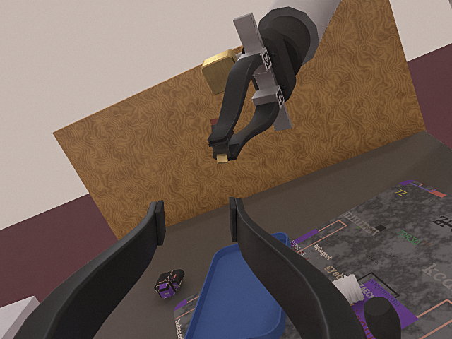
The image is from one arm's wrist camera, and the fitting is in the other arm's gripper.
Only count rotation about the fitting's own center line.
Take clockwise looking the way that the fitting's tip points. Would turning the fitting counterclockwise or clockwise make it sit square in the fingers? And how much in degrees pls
Clockwise, 17 deg
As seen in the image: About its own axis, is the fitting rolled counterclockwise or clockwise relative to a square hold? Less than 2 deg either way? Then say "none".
Clockwise
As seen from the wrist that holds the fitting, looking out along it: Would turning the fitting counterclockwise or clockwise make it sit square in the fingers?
Clockwise
